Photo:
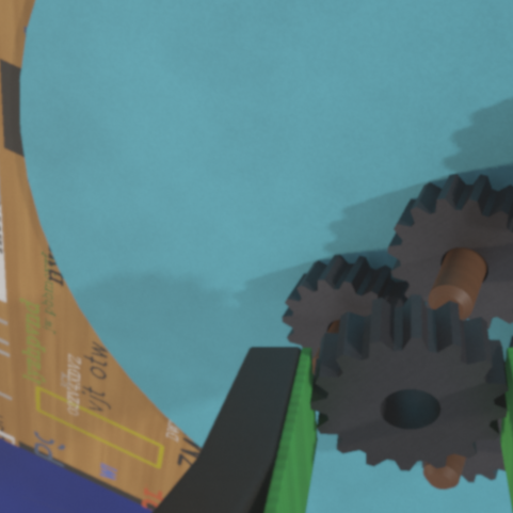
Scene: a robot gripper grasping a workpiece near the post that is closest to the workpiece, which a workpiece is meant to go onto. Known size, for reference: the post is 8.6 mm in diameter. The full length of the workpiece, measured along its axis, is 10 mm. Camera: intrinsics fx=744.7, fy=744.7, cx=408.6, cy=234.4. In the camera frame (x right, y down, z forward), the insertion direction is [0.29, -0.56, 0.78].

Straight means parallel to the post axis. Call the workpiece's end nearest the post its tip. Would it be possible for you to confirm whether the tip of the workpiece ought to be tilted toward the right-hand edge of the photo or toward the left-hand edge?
It ought to be tilted toward the right-hand edge.
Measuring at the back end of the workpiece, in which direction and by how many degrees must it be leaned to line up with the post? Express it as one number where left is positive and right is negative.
+16°
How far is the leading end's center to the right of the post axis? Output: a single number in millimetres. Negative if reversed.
-2.6
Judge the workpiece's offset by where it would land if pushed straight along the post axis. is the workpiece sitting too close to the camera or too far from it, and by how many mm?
too far from the camera, 1.4 mm
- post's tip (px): [448, 308]
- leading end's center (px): [410, 365]
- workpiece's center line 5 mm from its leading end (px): [410, 387]
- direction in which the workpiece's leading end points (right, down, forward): [0.00, -0.60, 0.80]
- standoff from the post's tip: 15.4 mm
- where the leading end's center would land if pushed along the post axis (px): [433, 308]
